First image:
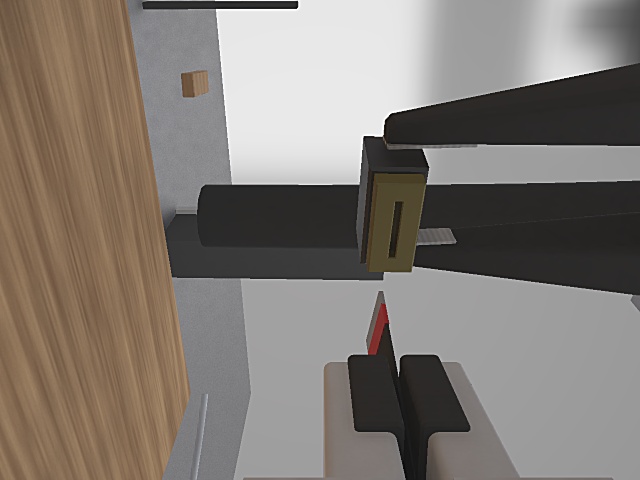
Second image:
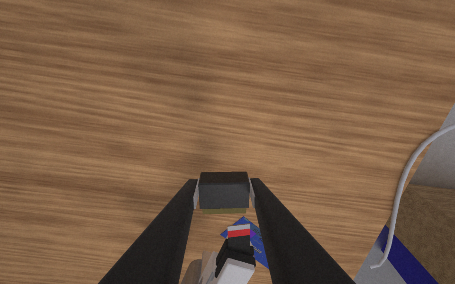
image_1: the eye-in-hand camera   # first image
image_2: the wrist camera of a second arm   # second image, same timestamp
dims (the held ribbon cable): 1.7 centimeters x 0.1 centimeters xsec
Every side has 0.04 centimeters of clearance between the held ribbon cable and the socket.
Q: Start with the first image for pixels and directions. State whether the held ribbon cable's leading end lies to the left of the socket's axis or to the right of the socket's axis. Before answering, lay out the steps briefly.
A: Tip at (374, 316), socket at (395, 231)
Gap along the axis ≈ 20.5 mm
Pushed straight in, it lands at (367, 262)
Its miss has a component of 33.0 px left
Scale that way ≈ 3.81 px/mm
Offset = 33.0 / 3.81 = 8.7 mm
Final answer: left
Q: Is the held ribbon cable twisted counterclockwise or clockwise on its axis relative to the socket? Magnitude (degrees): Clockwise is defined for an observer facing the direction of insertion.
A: clockwise, 6°
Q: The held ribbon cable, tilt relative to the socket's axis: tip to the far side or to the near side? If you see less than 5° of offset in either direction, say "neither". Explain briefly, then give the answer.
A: If it were straight, the held ribbon cable would be seen about 45° from end-on
It's seen about 47° from end-on
Its back end leans 47 - 45 = 2° to the far side, so its tip points to the near side
Final answer: neither
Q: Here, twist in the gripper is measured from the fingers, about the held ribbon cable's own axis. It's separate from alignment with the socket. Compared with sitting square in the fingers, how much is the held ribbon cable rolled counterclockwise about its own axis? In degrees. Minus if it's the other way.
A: -7
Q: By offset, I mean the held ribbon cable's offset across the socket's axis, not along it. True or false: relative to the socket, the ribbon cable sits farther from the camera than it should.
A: True
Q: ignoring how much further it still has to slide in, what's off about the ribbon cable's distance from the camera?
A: it's too far
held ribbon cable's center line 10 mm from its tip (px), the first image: (379, 349)
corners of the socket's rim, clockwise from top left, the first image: (395, 202), (402, 202), (395, 258), (388, 258)
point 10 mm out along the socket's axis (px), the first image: (400, 255)
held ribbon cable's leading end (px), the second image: (238, 224)
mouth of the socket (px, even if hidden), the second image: (224, 208)
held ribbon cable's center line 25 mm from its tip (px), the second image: (239, 251)
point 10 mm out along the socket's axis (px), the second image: (224, 220)
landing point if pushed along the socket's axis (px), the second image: (239, 201)
